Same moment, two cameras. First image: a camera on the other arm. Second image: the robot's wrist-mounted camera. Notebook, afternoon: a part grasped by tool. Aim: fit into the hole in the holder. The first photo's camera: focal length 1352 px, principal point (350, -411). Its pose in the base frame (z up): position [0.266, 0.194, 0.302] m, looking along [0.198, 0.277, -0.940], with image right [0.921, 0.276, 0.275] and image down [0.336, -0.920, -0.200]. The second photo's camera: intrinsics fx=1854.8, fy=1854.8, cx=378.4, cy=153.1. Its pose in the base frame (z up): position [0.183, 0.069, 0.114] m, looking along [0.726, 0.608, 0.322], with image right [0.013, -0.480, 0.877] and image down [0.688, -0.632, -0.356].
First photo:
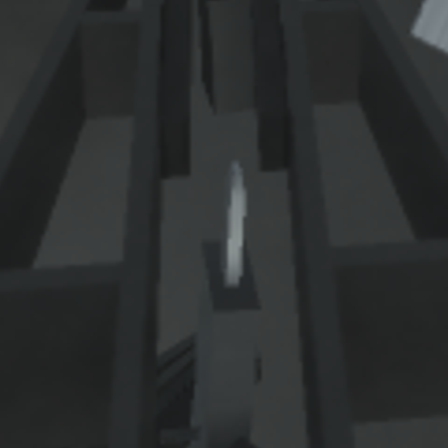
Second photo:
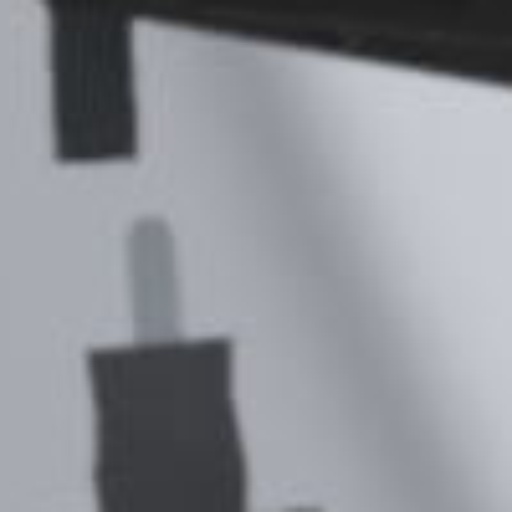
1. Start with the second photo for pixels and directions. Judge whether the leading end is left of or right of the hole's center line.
right
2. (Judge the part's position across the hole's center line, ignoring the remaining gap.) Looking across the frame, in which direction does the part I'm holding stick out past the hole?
To the right.
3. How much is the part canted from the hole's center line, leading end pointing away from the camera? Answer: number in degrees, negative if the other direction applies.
6
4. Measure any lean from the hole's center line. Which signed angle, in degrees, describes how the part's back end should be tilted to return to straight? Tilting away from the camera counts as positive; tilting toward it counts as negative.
+6°
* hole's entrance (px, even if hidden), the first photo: (228, 95)
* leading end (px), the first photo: (236, 168)
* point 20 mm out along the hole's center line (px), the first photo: (237, 255)
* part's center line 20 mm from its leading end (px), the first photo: (226, 335)
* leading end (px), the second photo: (148, 218)
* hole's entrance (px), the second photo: (96, 153)
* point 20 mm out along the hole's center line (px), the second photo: (107, 374)
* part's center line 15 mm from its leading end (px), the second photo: (162, 380)
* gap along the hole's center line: 6.4 mm
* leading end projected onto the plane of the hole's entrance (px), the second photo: (144, 150)
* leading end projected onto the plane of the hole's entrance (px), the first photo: (233, 115)
